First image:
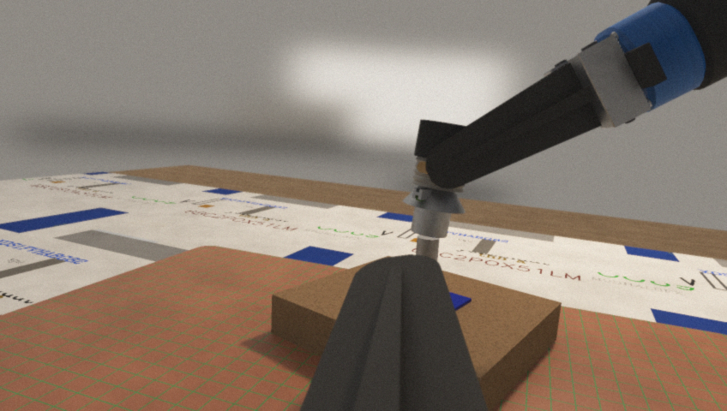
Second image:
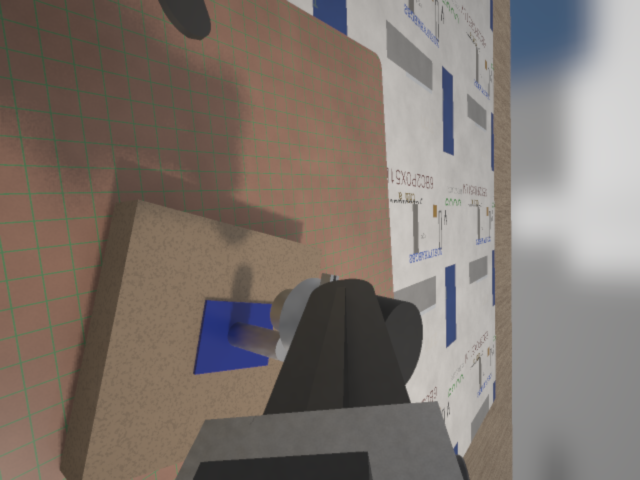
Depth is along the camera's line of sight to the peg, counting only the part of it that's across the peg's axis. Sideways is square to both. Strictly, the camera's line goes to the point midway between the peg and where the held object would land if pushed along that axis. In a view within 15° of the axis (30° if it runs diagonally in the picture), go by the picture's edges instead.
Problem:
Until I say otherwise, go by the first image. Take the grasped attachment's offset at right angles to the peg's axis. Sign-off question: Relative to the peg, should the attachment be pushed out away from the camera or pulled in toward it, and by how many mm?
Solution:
Out away from the camera, 21.4 mm
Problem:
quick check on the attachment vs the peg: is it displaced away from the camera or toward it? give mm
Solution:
toward the camera, 21.4 mm
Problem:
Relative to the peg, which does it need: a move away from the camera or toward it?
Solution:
away
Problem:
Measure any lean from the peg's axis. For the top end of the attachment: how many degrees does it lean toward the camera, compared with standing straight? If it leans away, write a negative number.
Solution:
-2°
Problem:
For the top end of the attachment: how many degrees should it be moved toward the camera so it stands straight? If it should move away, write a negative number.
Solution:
+2°
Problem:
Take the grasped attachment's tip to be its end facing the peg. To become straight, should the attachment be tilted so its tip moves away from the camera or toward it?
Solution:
It should be tilted so its tip moves away from the camera.
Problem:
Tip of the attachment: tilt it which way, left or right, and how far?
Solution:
6° to the right
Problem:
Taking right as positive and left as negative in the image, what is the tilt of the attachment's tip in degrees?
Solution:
-6°
